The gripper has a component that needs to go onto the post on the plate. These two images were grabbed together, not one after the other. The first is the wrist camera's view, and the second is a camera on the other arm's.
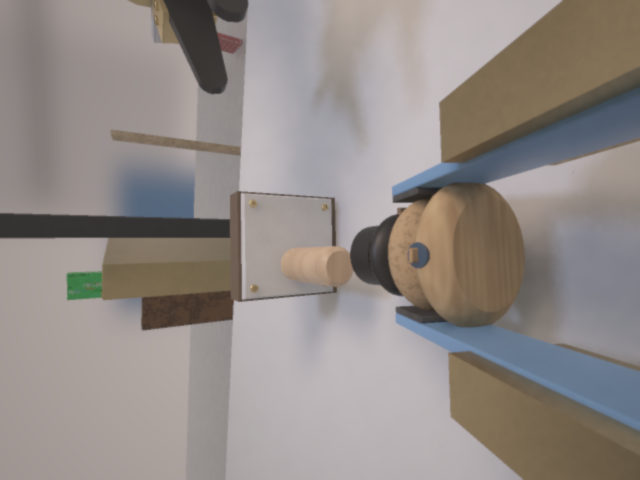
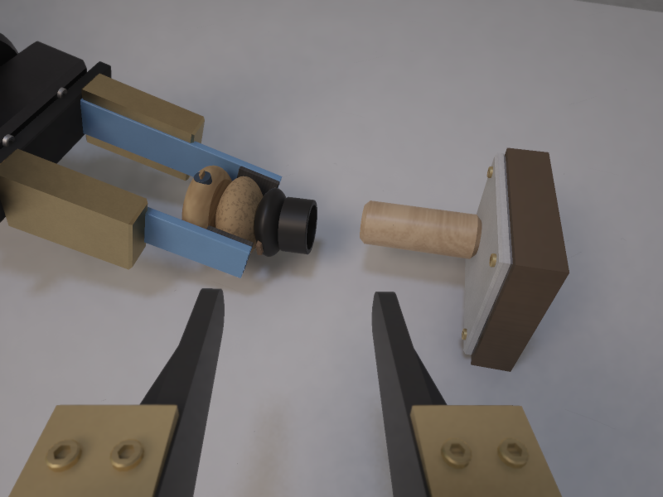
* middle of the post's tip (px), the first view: (339, 266)
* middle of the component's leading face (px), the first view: (373, 255)
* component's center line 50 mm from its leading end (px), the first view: (488, 253)
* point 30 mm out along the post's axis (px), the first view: (383, 269)
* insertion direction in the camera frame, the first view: [-0.50, 0.05, 0.86]
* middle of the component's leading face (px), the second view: (311, 227)
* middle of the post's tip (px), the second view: (362, 221)
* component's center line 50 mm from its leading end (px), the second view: (200, 213)
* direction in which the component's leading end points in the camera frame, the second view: [0.98, 0.13, -0.14]
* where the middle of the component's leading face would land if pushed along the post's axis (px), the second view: (360, 234)
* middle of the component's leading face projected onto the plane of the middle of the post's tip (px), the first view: (344, 255)
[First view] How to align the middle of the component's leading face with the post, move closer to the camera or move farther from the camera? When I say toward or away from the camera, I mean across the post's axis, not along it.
closer
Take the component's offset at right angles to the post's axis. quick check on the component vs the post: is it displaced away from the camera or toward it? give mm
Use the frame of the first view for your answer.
away from the camera, 2.3 mm
